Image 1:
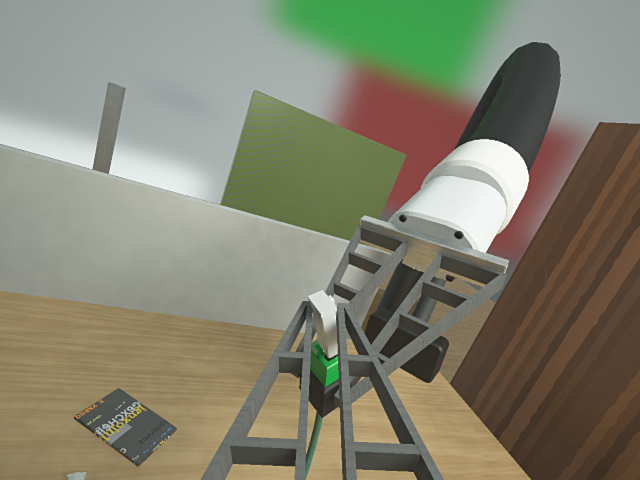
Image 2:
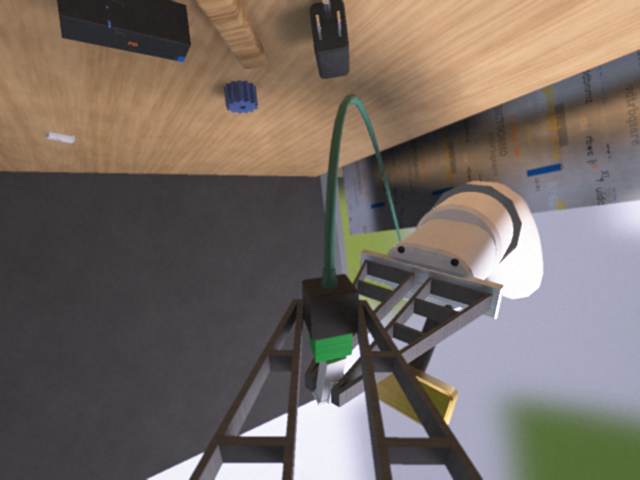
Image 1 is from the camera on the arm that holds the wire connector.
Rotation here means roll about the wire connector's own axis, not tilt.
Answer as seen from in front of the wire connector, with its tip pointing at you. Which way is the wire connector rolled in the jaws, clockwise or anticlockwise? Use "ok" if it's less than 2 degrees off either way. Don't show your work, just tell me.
Clockwise
